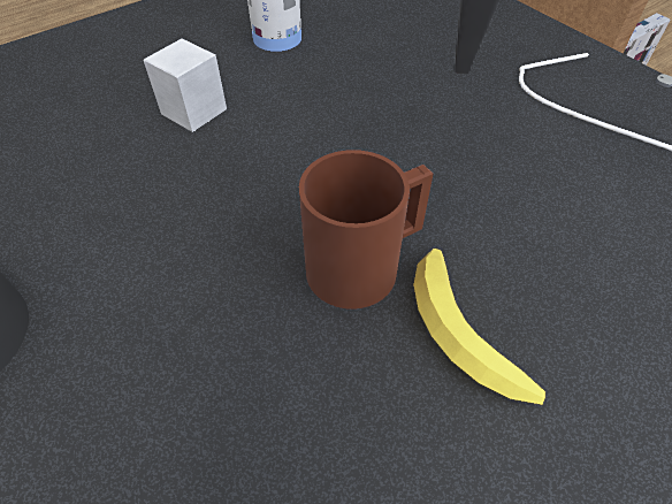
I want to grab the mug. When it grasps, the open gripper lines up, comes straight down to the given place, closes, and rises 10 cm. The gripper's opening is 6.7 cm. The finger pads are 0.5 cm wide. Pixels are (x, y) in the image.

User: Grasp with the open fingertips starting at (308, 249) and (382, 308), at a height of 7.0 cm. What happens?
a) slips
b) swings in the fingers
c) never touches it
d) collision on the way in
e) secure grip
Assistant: c
